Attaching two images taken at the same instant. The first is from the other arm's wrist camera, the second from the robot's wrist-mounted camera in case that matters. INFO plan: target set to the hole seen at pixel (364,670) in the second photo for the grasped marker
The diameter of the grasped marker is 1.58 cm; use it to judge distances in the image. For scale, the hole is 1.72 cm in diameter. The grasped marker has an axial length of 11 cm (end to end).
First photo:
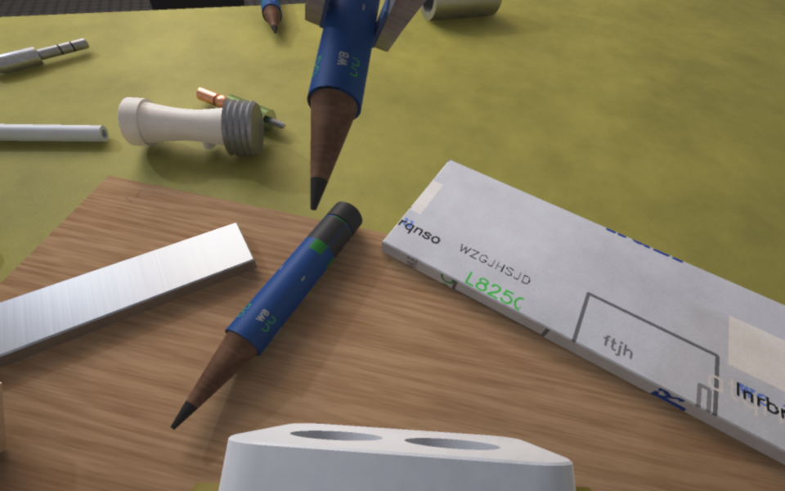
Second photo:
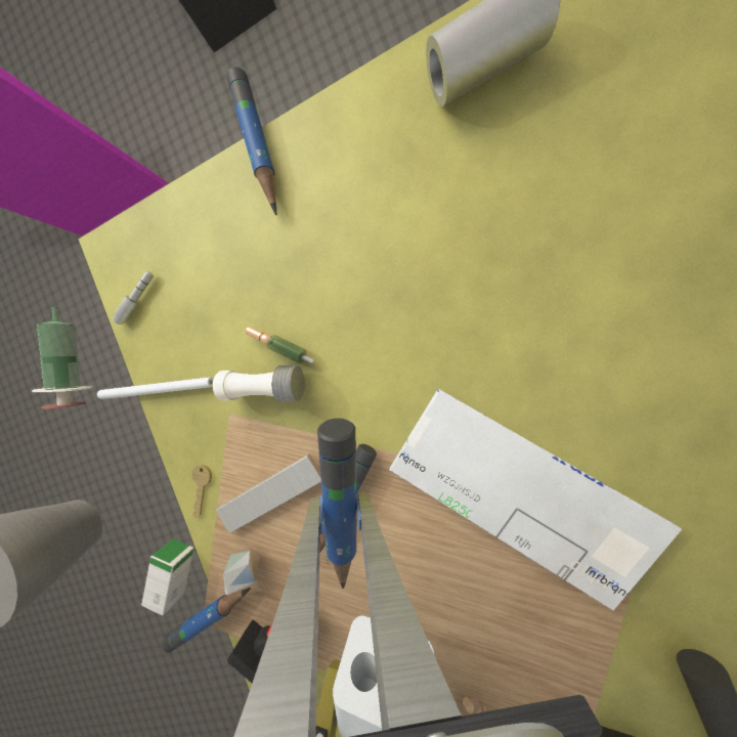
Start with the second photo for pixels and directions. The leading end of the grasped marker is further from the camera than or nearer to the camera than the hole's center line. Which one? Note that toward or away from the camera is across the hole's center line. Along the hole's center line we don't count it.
Further

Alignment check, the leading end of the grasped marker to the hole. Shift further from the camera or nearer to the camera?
Nearer

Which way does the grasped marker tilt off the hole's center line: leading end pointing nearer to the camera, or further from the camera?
Further

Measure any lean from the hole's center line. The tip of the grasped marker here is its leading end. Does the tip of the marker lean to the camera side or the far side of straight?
It leans to the far side, by 3°.

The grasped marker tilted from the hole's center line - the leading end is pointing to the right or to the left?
Left

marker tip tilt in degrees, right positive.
-2

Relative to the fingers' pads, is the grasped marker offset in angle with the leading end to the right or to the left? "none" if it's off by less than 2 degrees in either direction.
none
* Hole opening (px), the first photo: (336, 435)
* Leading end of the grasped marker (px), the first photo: (313, 209)
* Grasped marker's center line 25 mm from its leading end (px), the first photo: (329, 129)
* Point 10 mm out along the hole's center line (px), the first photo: (342, 378)
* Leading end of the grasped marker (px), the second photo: (343, 587)
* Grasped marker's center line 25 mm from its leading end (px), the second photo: (341, 559)
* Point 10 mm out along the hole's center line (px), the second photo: (364, 661)
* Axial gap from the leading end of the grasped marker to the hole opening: 52 mm
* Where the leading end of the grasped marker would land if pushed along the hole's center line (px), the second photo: (348, 639)
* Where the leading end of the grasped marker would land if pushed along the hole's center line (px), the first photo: (281, 426)

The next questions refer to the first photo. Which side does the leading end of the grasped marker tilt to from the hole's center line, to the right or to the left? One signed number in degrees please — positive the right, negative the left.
-3

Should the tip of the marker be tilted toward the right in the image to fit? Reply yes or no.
yes
